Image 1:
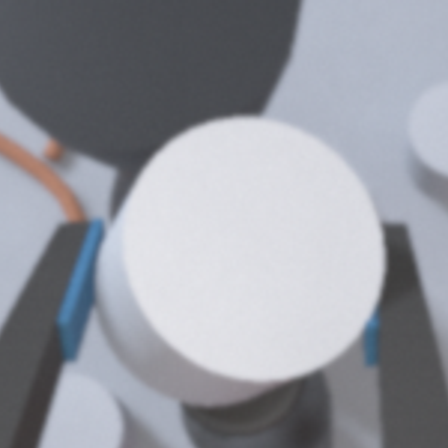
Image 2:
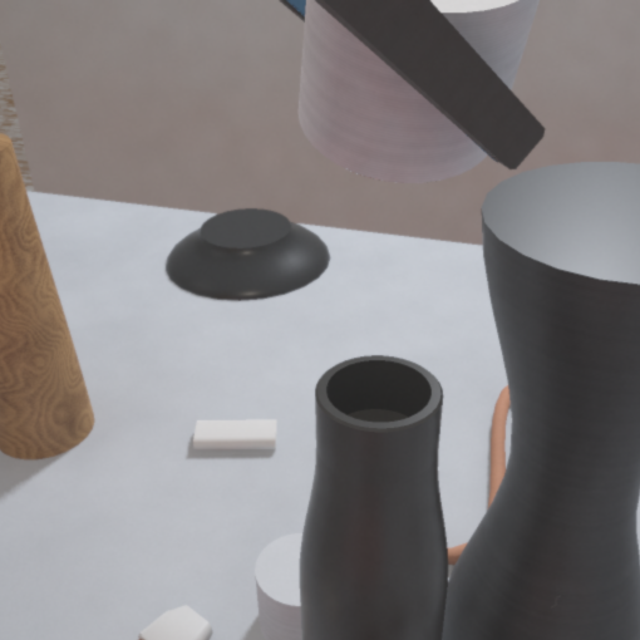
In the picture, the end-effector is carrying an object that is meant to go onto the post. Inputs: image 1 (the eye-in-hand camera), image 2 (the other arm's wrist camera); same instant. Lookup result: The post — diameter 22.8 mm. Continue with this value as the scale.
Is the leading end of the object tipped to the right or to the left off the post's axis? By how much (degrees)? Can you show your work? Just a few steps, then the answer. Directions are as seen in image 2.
Leading end at (397, 118)
10 mm back along its center line: (408, 55)
If it were straight, that would be at (399, 45)
The difference has a component of 9.2 px to the right
At about 7.41 px/mm, that's 9.2 / 7.41 = 1.2 mm
Its top leans asin(1.2 / 10) = 7° that way, so its leading end points to the left
Answer: Left, 7°
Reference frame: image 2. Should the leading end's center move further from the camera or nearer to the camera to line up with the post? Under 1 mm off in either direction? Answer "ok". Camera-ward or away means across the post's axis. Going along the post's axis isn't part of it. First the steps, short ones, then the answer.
Leading end at (397, 118), post at (378, 389)
Gap along the axis ≈ 48.5 mm
Pushed straight on, it lands at (386, 387)
Its miss has a component of 2.1 px further from the camera
Scale that way ≈ 3.32 px/mm
Offset = 2.1 / 3.32 = 0.6 mm
Answer: ok
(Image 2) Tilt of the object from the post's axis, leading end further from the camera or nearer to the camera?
Further
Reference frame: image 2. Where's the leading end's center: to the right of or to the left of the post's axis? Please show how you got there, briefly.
Leading end at (397, 118), post at (378, 389)
Gap along the axis ≈ 48.5 mm
Pushed straight on, it lands at (386, 387)
Its miss has a component of 8.1 px to the right
Scale that way ≈ 5.64 px/mm
Offset = 8.1 / 5.64 = 1.4 mm
Answer: Right
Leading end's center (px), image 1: (205, 292)
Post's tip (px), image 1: (237, 368)
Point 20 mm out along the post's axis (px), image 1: (226, 346)
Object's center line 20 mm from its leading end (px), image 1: (246, 255)
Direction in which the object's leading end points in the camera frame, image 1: [-0.33, 0.28, 0.90]
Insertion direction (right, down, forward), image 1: [0.00, 0.32, 0.95]
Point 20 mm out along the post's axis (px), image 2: (381, 291)
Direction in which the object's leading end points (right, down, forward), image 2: [-0.04, 0.59, 0.81]
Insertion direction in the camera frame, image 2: [0.05, 0.81, 0.58]
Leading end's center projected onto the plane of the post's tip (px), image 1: (237, 359)
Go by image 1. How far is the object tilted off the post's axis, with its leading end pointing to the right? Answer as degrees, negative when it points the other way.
-19
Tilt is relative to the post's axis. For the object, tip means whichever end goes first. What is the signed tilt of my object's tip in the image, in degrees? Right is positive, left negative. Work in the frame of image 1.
-19°
